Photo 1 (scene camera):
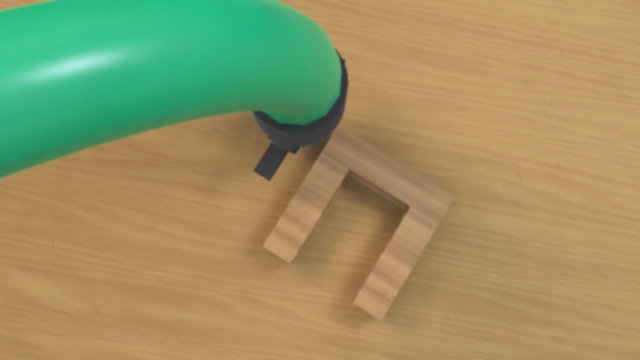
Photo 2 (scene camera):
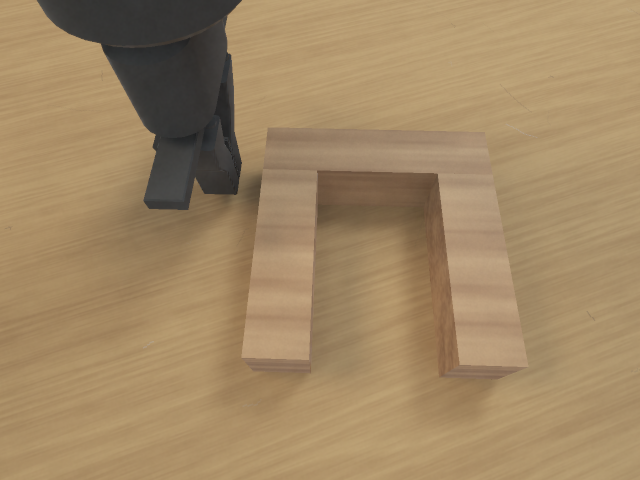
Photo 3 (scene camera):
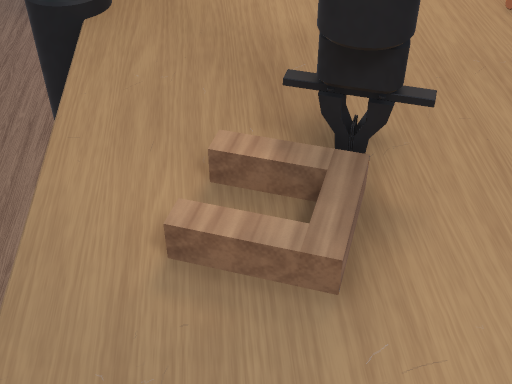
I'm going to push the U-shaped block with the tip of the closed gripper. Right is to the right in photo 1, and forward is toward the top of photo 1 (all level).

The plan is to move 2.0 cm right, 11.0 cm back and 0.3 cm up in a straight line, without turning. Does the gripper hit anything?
Yes.
